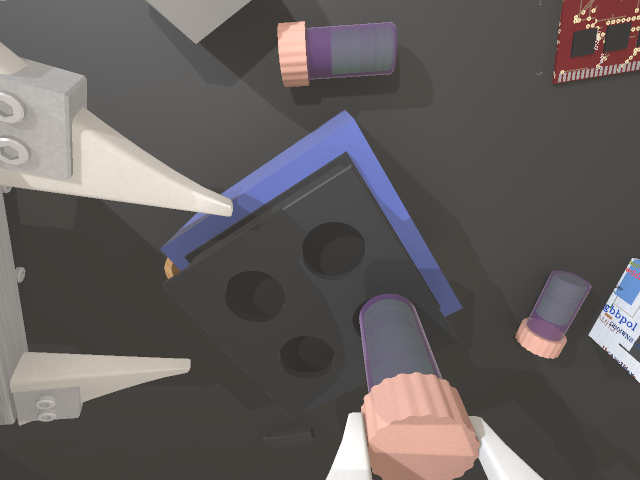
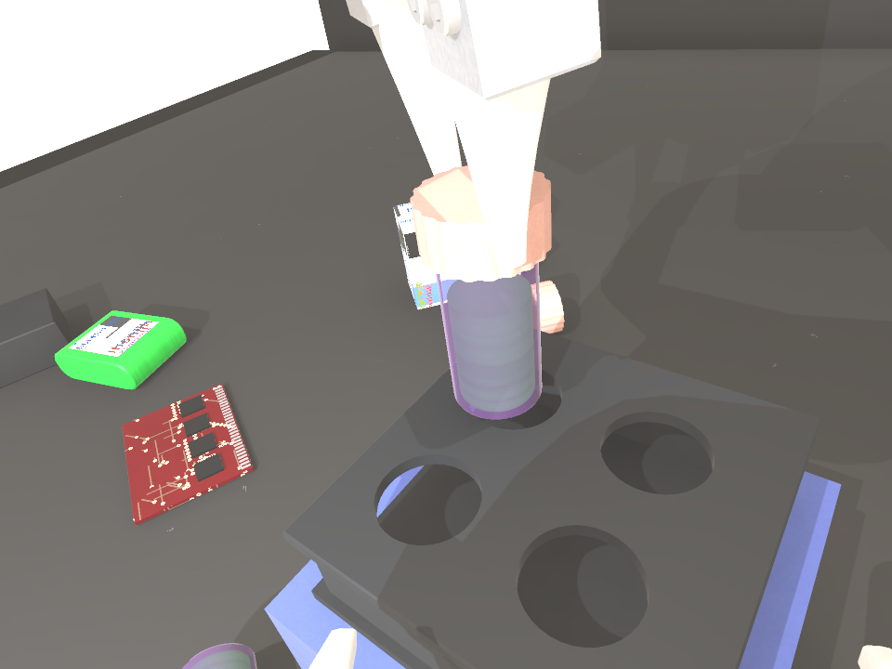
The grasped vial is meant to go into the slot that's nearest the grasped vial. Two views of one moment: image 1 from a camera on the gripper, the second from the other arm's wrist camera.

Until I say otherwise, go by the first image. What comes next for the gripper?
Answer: Move the grasped vial 2 mm to the left and 3 mm away from the viewer. Then guide it straight in.
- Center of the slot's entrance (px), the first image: (382, 320)
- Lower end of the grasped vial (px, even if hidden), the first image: (387, 315)
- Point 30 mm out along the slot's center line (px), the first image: (399, 391)
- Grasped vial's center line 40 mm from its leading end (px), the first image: (414, 422)
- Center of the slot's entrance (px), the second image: (514, 395)
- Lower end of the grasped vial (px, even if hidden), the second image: (497, 390)
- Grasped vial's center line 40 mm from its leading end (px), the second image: (483, 228)
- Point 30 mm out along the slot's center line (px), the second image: (505, 280)
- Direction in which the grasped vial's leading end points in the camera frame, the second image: [0.12, 0.78, 0.61]
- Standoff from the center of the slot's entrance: 2 mm
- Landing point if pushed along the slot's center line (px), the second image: (498, 396)
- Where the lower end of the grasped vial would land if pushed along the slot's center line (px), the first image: (386, 312)
